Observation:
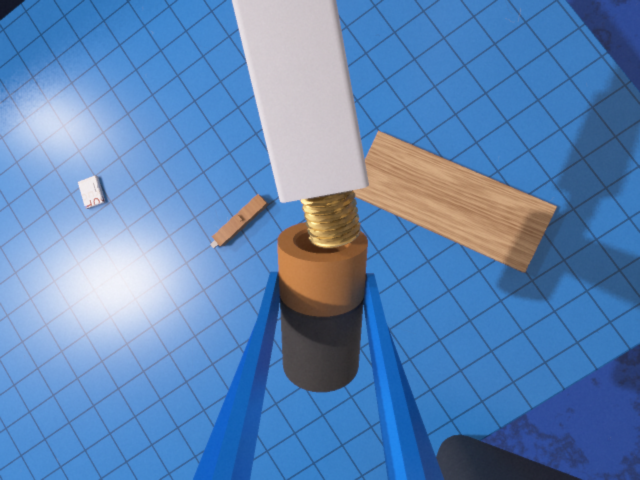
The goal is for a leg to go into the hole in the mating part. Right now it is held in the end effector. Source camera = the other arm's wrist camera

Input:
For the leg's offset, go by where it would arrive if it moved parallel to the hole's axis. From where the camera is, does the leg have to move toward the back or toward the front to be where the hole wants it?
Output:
back

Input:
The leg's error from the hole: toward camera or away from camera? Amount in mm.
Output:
Toward camera, 5.3 mm.

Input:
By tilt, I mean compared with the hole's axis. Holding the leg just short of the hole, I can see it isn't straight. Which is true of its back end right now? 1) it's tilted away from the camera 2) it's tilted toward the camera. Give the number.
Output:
2

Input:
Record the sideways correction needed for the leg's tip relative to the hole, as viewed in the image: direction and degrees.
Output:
Left, 12°

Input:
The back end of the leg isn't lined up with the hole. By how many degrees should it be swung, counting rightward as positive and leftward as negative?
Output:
+12°

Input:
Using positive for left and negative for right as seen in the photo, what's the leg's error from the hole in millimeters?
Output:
-4.0 mm

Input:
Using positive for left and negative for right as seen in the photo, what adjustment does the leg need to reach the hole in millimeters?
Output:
+4.0 mm

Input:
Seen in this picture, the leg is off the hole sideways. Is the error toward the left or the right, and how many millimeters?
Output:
Toward the right, 4.0 mm
